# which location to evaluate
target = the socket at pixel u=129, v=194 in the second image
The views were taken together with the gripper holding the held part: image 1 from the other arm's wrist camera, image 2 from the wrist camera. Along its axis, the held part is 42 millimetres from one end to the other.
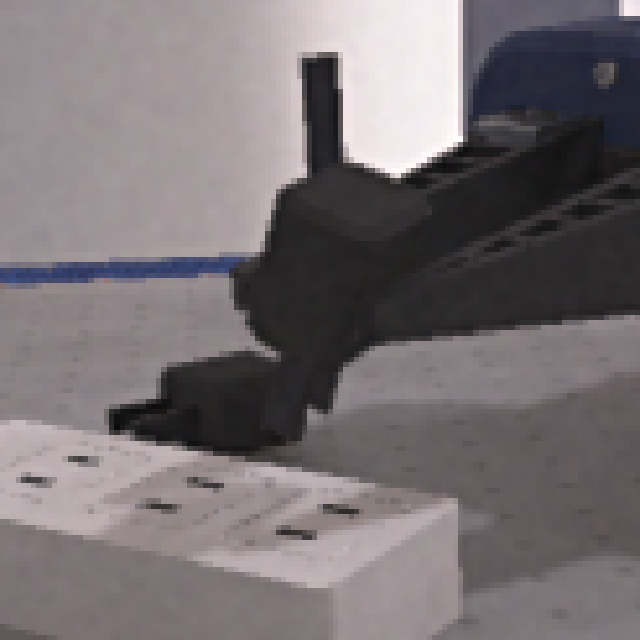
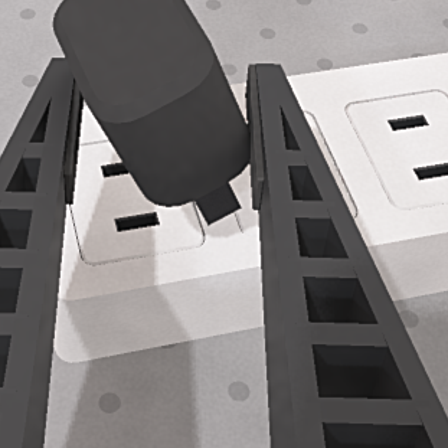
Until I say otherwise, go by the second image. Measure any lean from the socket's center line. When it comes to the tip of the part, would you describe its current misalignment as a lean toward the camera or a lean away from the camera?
Away
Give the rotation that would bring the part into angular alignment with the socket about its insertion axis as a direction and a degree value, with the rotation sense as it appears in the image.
clockwise 7 deg
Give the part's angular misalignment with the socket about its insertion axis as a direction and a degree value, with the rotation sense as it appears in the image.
anticlockwise 7 deg
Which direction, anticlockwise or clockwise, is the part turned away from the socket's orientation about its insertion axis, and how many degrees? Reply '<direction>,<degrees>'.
anticlockwise,7
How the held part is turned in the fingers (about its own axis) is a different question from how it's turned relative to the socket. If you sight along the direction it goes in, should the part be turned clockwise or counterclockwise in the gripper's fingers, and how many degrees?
Clockwise, 23 degrees
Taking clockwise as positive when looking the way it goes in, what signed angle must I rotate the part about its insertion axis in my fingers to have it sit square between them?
23°
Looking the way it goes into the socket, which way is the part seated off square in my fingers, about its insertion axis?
Counterclockwise
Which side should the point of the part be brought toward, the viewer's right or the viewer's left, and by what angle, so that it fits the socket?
The viewer's left, 20°
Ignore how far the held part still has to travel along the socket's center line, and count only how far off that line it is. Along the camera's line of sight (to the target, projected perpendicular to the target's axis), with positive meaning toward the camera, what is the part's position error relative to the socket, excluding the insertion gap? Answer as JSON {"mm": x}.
{"mm": 7}
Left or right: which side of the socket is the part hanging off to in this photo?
right
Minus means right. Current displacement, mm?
-14 mm
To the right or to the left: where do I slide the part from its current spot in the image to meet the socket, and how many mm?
To the left, 14 mm
